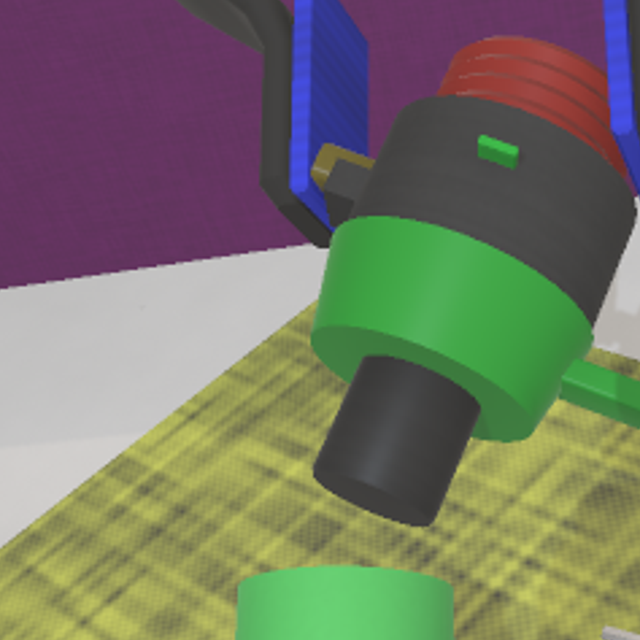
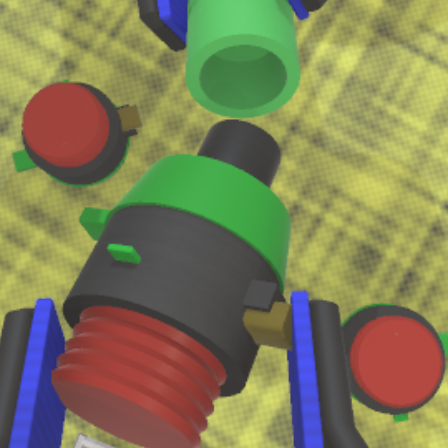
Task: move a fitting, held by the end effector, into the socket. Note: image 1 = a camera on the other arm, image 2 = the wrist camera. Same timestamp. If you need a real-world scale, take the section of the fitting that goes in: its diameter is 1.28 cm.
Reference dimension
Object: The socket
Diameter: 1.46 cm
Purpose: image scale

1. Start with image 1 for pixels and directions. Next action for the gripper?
Swing the fitting's back end 22° to the left and 4° further from the camera, pivoting on its tip. Shift the fitting 2.1 mm to the left and 5.1 mm nearer to the camera. Then guide it straight in.
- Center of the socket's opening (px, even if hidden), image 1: (346, 590)
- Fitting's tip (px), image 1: (371, 499)
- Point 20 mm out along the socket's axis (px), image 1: (351, 380)
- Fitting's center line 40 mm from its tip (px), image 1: (523, 152)
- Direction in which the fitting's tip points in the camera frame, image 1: [-0.38, 0.88, -0.28]
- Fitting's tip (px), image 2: (245, 144)
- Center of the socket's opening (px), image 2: (243, 78)
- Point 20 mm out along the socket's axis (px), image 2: (247, 170)
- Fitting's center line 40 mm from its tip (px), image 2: (142, 370)
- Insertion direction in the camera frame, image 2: [-0.03, -0.73, 0.68]
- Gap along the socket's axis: 9.8 mm
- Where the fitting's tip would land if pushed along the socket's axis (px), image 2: (243, 102)
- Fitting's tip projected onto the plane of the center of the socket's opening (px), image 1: (369, 602)
